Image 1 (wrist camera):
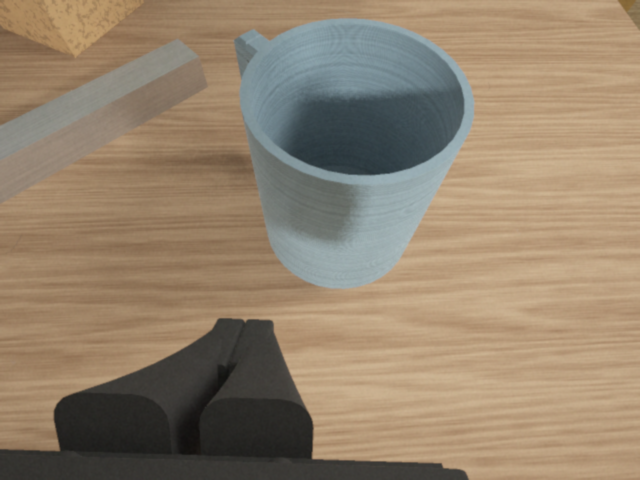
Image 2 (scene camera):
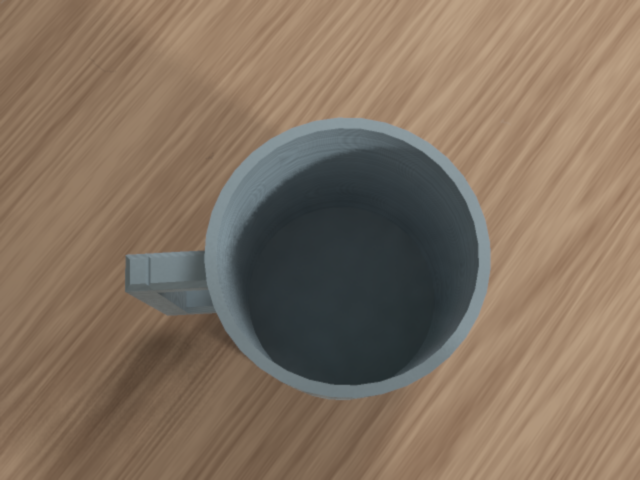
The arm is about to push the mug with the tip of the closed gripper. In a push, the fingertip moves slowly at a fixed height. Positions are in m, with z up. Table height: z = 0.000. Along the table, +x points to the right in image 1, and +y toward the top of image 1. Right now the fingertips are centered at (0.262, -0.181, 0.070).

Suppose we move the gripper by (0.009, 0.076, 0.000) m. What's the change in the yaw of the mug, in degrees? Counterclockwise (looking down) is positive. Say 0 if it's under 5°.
-15
